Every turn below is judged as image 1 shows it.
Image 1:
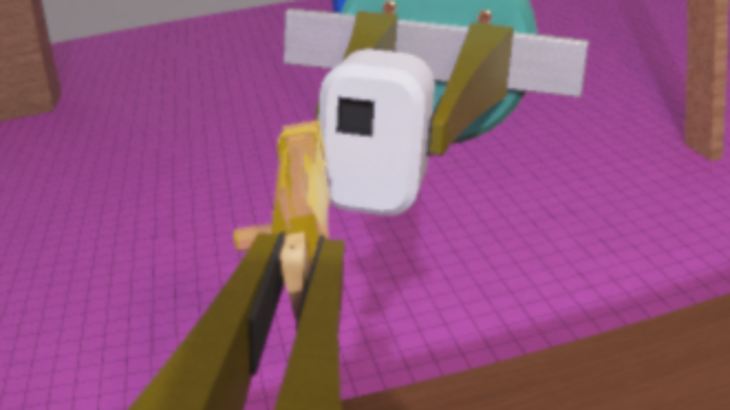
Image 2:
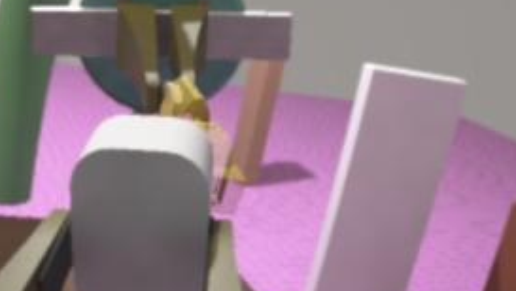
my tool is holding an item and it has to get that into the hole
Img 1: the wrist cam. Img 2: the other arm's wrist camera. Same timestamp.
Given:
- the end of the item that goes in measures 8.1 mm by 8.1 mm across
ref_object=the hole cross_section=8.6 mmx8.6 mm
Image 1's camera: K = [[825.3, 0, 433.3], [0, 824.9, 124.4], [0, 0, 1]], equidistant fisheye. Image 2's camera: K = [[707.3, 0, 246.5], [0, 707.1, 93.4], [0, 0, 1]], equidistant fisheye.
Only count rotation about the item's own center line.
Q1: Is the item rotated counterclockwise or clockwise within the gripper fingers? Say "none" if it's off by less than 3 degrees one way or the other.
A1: counterclockwise
